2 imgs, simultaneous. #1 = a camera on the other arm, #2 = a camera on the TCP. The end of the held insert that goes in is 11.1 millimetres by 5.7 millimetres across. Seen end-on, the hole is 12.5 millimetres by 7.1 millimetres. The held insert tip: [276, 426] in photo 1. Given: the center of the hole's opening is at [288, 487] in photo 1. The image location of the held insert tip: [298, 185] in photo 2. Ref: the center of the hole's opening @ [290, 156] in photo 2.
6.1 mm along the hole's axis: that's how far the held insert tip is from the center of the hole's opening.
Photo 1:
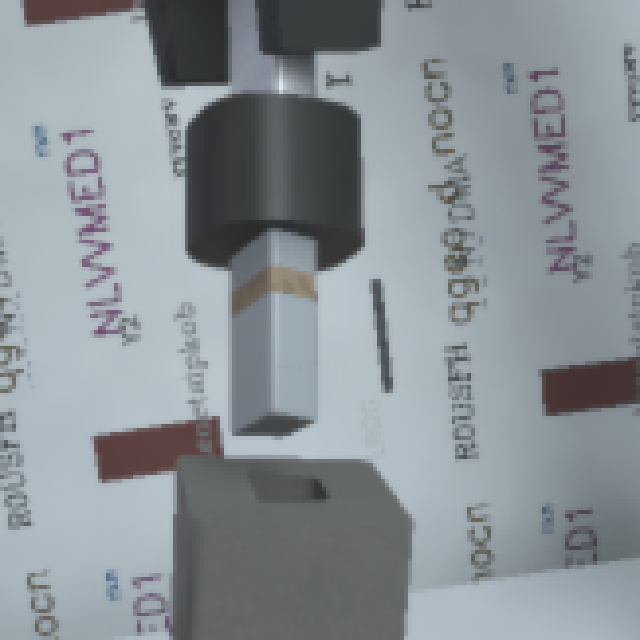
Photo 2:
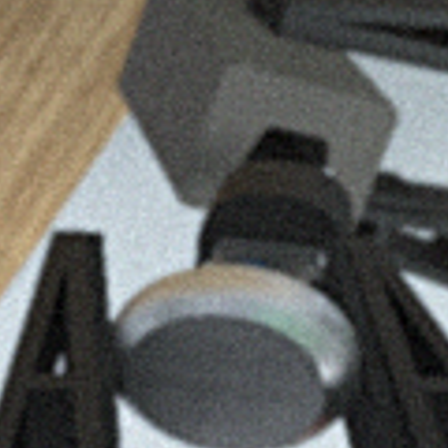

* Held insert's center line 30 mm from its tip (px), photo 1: [273, 139]
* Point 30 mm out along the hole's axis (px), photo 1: [301, 181]
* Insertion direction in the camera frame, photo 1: [-0.01, 0.94, 0.35]
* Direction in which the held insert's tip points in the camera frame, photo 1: [-0.02, 1.00, -0.07]
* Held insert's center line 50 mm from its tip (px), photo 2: [246, 324]
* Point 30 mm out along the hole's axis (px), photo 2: [363, 260]
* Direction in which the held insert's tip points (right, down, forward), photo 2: [0.27, -0.31, 0.91]
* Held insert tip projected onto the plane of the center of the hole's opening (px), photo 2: [285, 166]
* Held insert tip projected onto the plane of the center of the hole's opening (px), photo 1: [273, 487]
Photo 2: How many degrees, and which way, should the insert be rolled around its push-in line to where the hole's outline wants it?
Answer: 16° clockwise.
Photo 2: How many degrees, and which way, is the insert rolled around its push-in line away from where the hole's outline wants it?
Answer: 16° counterclockwise.
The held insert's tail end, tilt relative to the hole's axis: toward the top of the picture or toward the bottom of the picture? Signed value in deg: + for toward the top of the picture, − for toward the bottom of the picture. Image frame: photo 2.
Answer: 7
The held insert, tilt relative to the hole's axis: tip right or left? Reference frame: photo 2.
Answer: Right
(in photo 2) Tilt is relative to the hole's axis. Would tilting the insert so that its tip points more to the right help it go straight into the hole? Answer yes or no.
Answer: no
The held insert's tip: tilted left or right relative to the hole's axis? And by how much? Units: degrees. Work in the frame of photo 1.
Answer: Right, 3°
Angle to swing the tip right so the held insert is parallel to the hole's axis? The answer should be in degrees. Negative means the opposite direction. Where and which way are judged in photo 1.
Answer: -3
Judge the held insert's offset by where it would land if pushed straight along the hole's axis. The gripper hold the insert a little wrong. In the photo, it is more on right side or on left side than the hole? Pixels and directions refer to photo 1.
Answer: Left side
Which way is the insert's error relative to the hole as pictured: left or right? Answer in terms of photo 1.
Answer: Left
